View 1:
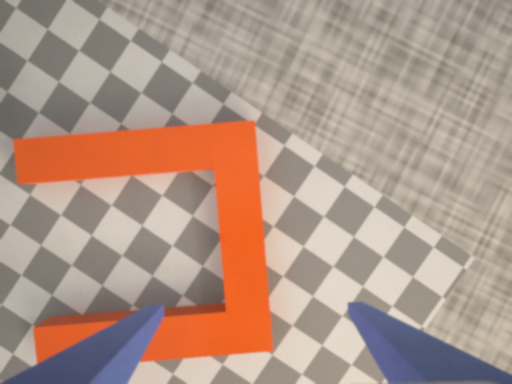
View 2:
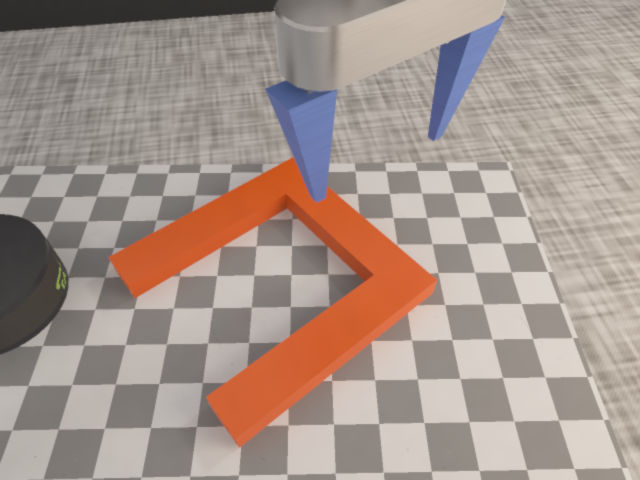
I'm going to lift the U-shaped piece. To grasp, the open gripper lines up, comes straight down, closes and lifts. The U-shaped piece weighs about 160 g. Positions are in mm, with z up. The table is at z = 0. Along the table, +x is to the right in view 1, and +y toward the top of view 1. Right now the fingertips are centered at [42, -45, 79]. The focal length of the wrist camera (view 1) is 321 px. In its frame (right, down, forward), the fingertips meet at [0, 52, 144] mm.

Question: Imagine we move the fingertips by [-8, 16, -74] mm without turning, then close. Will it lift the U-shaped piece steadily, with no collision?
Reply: Yes

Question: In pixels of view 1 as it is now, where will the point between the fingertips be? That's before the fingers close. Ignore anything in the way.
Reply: [242, 241]
